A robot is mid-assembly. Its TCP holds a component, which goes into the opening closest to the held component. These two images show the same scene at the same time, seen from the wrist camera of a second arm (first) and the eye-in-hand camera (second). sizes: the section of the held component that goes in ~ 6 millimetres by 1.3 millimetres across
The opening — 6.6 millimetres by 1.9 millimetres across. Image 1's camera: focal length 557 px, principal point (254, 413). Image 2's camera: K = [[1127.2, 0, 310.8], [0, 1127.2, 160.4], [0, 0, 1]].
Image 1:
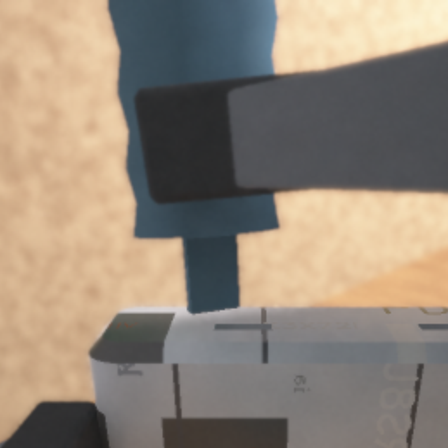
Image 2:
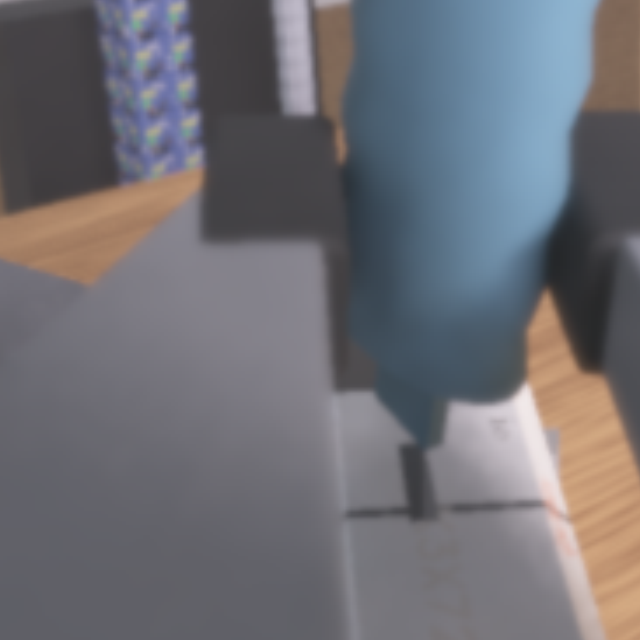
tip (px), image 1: (214, 309)
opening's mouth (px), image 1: (243, 326)
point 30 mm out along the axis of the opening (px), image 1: (239, 8)
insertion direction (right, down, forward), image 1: [0.00, 0.88, 0.48]
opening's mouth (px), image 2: (418, 480)
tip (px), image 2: (407, 420)
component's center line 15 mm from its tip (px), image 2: (434, 231)
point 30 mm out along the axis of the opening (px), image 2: (433, 66)
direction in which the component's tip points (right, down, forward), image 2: [-0.07, 0.86, 0.50]
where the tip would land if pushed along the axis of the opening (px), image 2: (406, 444)
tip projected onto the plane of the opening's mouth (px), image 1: (215, 328)

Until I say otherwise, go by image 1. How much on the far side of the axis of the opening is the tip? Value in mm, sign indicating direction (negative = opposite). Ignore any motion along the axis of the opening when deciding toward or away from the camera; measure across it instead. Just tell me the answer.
-0.2

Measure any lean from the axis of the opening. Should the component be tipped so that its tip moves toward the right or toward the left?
Its tip should move toward the left.

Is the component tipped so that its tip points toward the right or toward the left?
Its tip points toward the right.

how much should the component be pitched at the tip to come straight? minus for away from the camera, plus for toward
-5.3°

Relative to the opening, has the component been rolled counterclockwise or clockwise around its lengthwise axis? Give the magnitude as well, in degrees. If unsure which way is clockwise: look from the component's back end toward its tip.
28.4 degrees counterclockwise

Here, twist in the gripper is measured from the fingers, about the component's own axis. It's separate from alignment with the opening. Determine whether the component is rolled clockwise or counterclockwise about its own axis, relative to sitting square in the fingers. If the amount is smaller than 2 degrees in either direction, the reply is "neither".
counterclockwise

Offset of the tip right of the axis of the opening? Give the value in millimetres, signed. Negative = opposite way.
-3.2

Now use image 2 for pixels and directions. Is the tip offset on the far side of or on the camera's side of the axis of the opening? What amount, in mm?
3.1 mm to the far side

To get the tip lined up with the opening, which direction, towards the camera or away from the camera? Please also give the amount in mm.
3.1 mm towards
